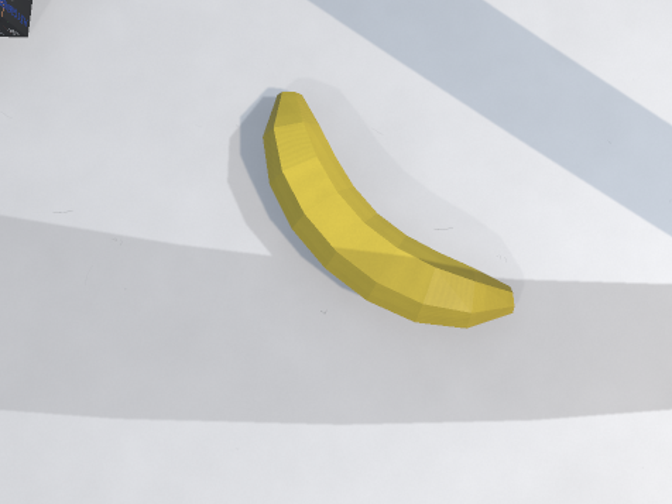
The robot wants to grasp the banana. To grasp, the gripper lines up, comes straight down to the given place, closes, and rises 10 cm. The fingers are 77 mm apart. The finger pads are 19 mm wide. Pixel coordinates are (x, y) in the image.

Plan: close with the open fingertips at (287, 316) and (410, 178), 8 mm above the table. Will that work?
Yes
